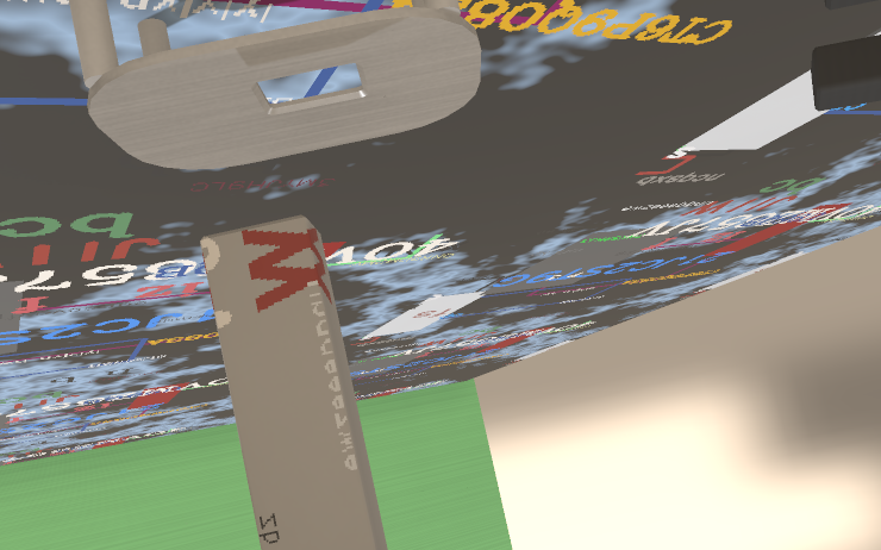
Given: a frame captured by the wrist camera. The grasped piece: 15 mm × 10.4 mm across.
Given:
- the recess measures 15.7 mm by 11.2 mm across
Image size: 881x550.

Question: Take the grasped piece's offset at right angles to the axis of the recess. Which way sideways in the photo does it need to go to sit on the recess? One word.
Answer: right
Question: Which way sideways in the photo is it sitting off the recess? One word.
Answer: left
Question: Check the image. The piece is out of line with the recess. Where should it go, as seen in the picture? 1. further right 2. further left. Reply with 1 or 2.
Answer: 1
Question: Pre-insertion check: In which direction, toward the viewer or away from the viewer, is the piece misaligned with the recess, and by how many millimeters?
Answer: Toward the viewer, 11.0 mm
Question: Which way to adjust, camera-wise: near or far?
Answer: Far.
